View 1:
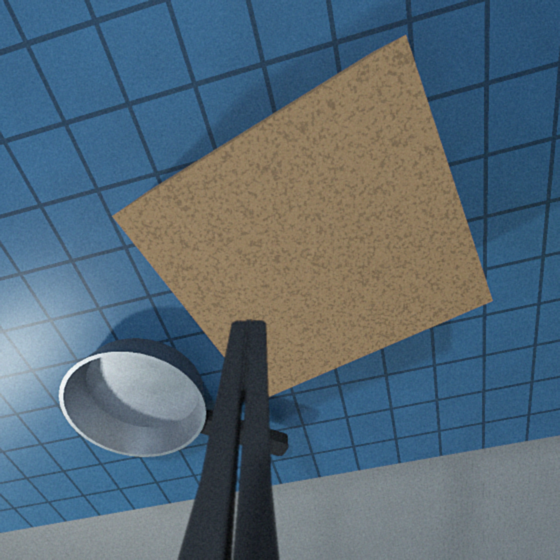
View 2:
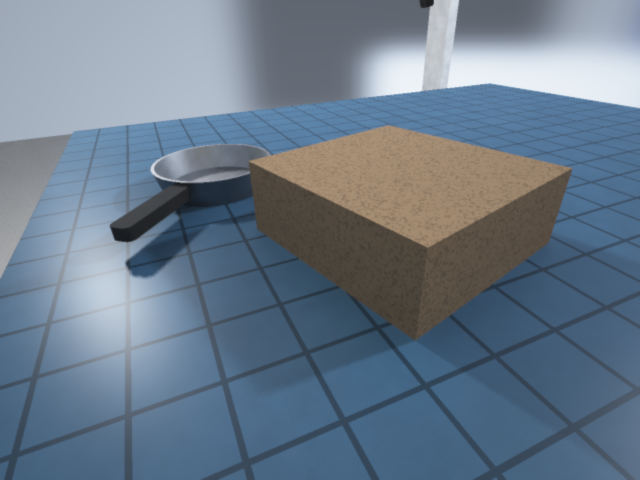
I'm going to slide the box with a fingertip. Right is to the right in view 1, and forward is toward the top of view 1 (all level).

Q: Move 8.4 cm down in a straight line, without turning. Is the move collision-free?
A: Yes
